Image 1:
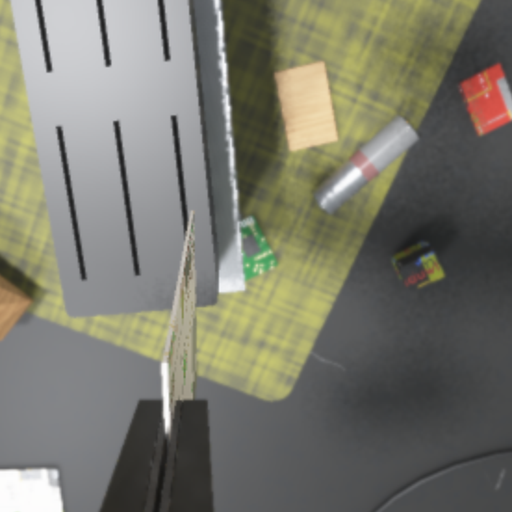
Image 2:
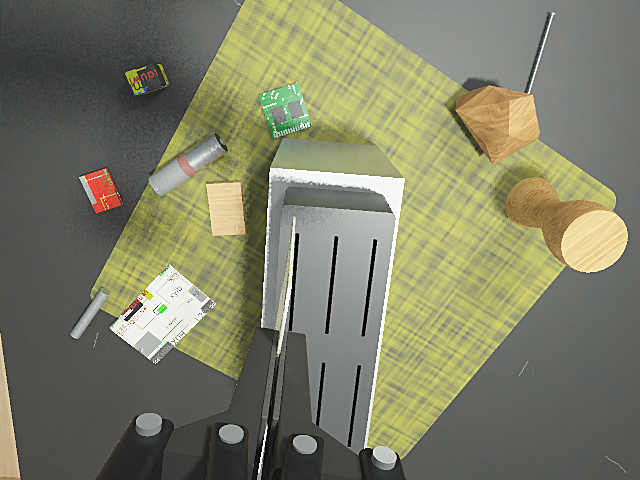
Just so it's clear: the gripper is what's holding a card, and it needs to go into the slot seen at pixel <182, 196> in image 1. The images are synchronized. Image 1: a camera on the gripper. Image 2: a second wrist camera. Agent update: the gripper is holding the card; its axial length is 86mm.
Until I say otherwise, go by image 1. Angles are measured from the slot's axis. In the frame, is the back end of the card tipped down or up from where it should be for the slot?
down

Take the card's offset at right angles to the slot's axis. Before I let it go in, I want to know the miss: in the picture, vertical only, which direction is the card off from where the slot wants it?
Down

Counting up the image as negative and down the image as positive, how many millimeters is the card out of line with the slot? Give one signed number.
+20.9 mm

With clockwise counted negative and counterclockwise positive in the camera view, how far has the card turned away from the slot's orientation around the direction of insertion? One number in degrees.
-5.2°

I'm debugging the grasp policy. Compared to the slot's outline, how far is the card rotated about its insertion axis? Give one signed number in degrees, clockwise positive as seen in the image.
5.2°

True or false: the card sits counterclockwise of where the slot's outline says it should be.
False.

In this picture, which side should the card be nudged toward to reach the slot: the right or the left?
It should be nudged toward the left.
